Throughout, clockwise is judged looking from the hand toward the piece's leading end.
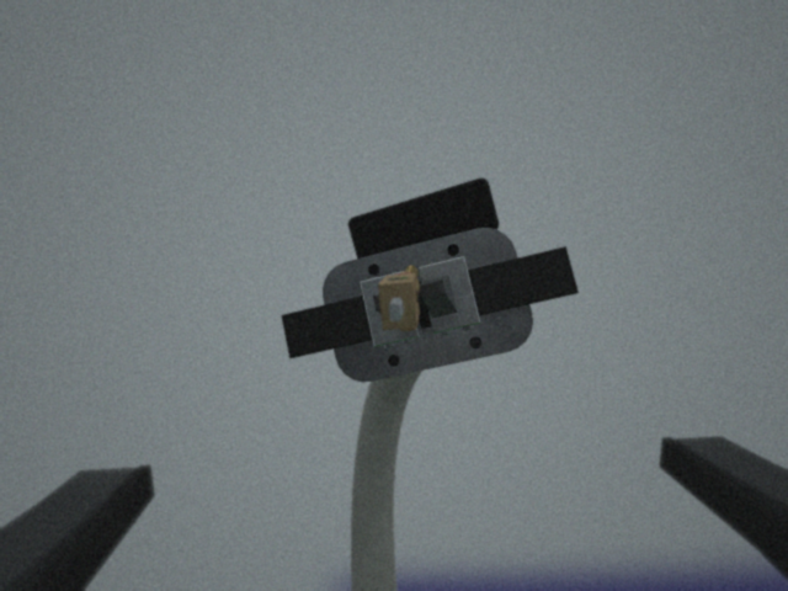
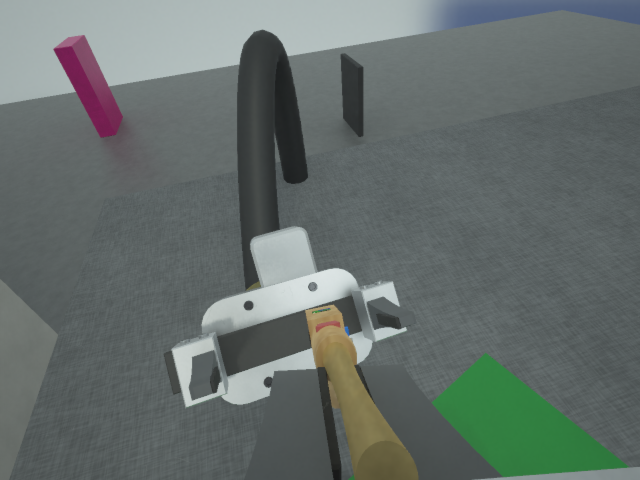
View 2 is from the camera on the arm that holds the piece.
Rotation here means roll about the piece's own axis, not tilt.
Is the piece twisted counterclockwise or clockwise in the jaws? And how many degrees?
counterclockwise, 8.9 deg

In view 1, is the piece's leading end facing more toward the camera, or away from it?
toward

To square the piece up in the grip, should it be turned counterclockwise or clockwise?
clockwise
